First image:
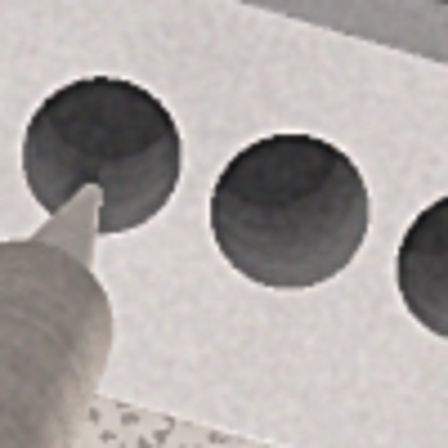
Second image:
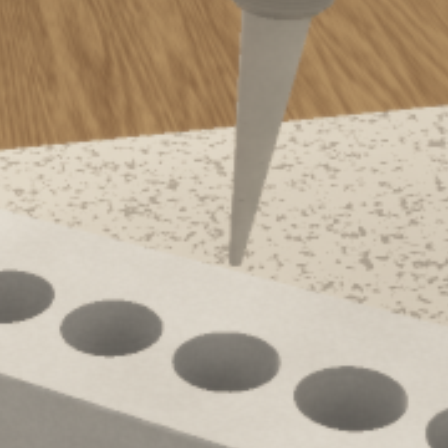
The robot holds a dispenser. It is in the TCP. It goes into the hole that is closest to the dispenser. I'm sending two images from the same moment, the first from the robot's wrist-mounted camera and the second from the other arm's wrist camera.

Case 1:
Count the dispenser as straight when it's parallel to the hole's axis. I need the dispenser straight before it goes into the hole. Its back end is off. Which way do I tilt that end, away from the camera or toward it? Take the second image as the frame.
Toward the camera.
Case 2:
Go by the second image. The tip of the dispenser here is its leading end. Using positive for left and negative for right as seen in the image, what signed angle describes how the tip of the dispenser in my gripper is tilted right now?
6°
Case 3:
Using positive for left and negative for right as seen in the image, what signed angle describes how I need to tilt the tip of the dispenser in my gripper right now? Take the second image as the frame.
-6°
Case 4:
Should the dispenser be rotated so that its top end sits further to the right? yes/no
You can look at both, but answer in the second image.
no
